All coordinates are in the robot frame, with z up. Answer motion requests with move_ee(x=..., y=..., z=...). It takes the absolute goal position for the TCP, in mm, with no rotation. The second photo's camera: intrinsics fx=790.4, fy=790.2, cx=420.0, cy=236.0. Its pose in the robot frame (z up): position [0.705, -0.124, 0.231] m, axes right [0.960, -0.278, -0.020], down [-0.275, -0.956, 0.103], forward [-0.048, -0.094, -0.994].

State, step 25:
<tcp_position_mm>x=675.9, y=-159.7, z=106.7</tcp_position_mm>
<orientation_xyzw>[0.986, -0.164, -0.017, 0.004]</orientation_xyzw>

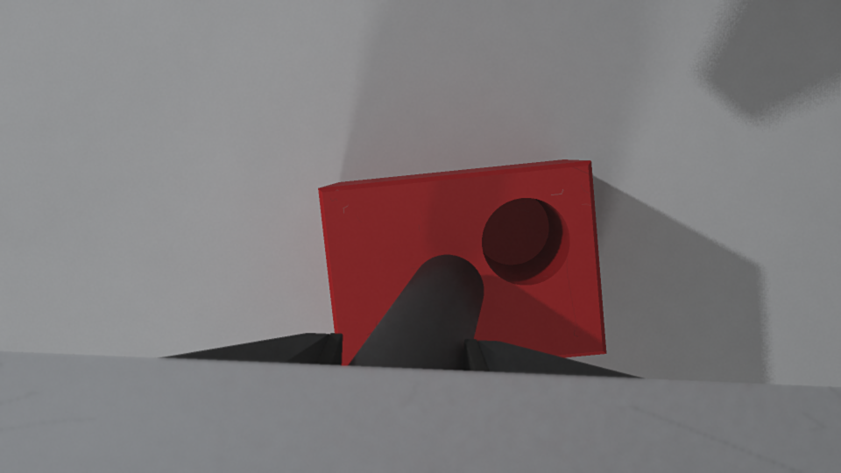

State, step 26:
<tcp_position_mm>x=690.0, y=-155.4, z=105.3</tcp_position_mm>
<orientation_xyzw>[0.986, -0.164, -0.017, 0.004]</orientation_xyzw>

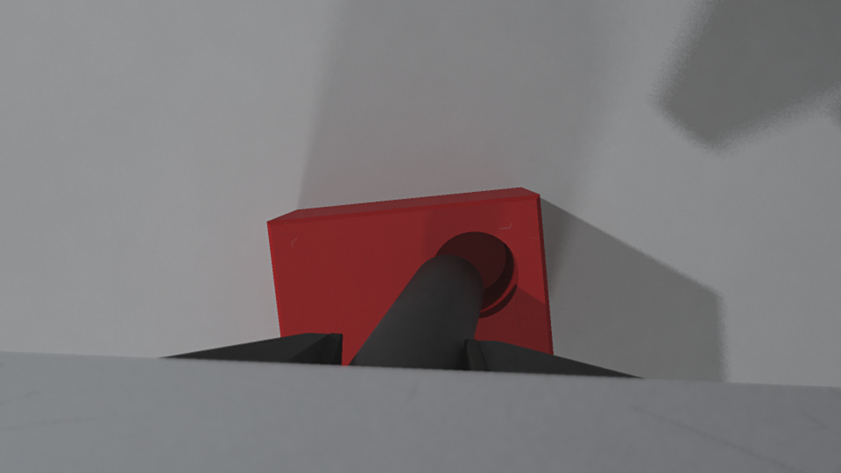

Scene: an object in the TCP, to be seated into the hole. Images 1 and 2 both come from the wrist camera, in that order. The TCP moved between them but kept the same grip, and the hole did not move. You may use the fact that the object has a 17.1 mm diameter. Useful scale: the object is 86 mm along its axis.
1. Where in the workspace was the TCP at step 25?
x=675.9, y=-159.7, z=106.7
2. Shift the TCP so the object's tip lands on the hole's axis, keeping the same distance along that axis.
move_ee(x=697.0, y=-154.6, z=105.3)
